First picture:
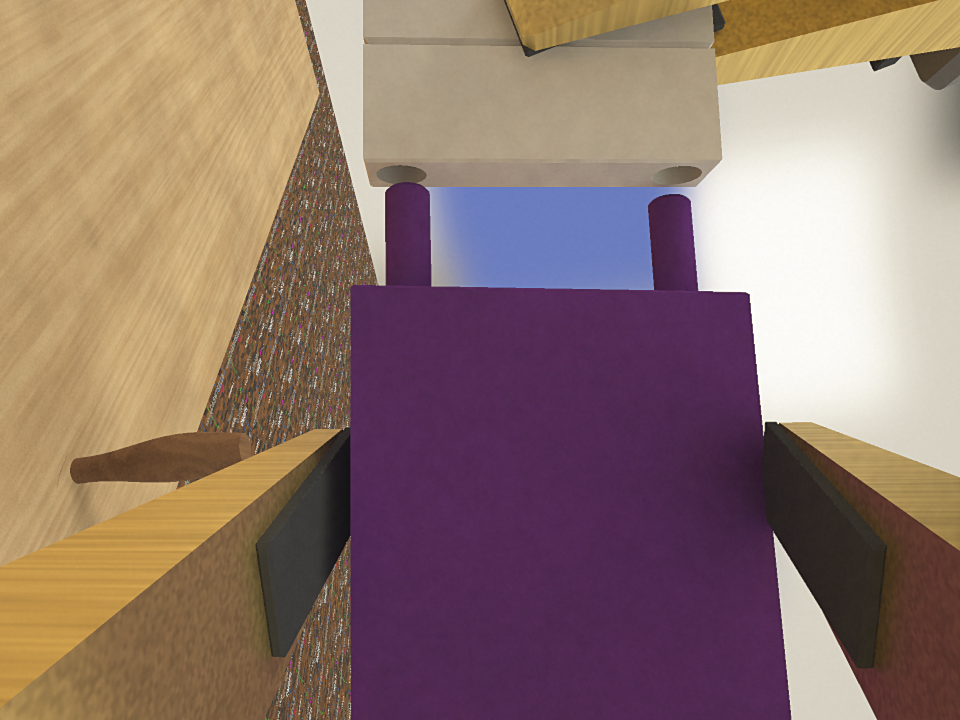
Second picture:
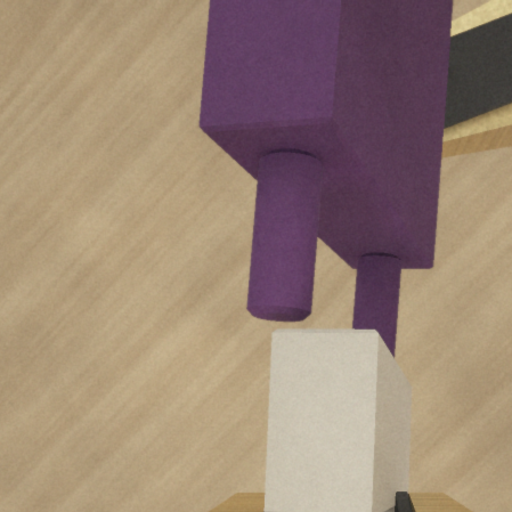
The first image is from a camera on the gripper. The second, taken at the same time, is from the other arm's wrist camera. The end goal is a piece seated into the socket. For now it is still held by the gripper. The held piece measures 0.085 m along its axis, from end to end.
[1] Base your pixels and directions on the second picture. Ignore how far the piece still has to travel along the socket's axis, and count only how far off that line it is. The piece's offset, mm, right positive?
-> -3.0 mm
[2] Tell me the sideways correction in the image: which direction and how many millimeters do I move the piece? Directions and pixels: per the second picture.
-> Right, 3.0 mm
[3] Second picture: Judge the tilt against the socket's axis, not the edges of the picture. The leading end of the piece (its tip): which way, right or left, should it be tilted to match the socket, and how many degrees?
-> Right, 2°
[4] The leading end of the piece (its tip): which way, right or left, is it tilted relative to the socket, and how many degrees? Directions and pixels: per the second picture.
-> Left, 2°
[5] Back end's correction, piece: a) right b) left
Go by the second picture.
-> b
